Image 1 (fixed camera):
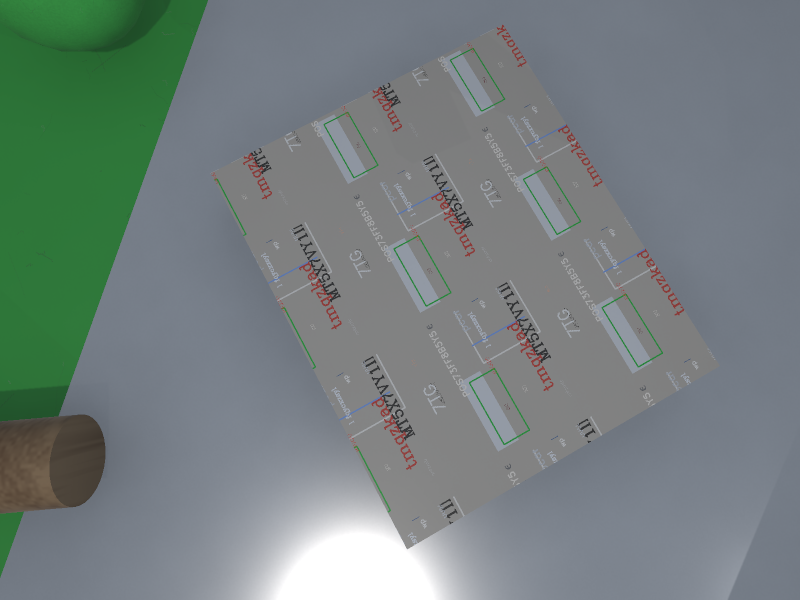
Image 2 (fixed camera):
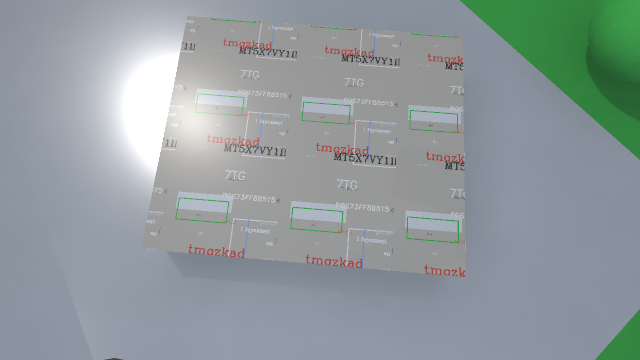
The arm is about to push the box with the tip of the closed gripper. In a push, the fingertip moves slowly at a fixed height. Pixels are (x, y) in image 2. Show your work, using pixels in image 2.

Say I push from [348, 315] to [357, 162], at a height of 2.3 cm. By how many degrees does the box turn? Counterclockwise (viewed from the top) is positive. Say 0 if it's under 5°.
Center of mass: [314, 143]
Looking along the push, its line passes 2.4 cm right of the center of mass.
Pushing on the right turns it counterclockwise.
Answer: 13
